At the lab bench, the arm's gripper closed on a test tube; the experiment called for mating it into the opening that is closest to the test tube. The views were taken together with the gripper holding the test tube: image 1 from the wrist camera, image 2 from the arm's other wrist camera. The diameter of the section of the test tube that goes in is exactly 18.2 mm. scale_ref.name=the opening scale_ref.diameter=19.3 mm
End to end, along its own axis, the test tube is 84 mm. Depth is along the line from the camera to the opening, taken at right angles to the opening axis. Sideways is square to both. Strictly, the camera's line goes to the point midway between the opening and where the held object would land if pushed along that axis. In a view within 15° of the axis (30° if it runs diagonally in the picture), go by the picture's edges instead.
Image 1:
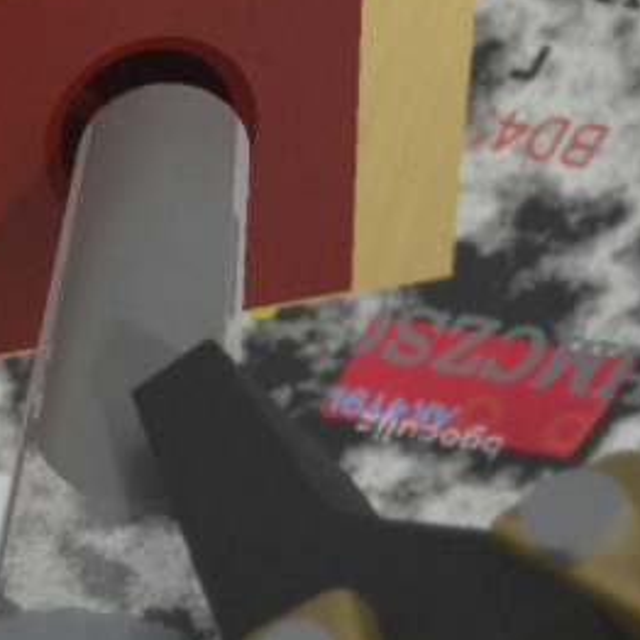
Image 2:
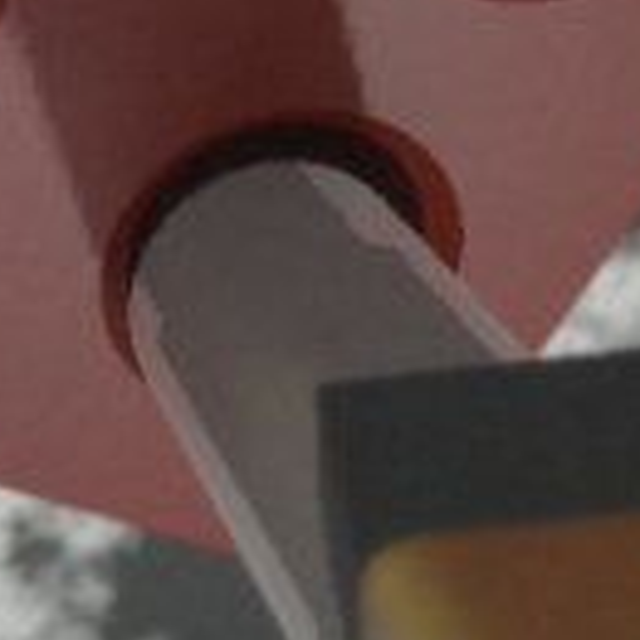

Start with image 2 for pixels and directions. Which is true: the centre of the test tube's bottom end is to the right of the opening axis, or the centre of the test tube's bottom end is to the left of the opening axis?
Left

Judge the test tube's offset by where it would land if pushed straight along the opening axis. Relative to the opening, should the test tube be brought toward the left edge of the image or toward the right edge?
It should be brought toward the right edge.

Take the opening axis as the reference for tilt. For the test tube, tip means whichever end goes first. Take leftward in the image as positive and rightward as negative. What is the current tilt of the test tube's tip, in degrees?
6°

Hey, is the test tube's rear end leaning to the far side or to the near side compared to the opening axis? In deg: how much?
14° to the near side

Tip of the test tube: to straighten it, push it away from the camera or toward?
Toward
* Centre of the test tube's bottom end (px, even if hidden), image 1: (162, 154)
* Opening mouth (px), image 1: (148, 140)
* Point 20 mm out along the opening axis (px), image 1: (182, 221)
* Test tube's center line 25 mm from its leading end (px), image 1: (144, 292)
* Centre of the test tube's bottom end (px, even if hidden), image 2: (269, 298)
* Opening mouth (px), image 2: (281, 270)
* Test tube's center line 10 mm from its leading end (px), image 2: (309, 353)
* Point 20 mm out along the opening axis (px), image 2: (357, 462)
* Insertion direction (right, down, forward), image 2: [-0.10, -0.67, 0.73]
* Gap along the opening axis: 2.3 mm
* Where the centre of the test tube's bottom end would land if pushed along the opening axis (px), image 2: (261, 278)
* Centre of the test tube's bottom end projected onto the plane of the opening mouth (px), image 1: (158, 146)

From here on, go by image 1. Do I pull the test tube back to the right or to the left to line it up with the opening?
left

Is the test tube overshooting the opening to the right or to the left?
right

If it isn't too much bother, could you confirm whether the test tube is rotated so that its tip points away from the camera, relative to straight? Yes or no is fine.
No

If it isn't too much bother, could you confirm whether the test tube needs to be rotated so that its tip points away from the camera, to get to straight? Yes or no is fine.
Yes
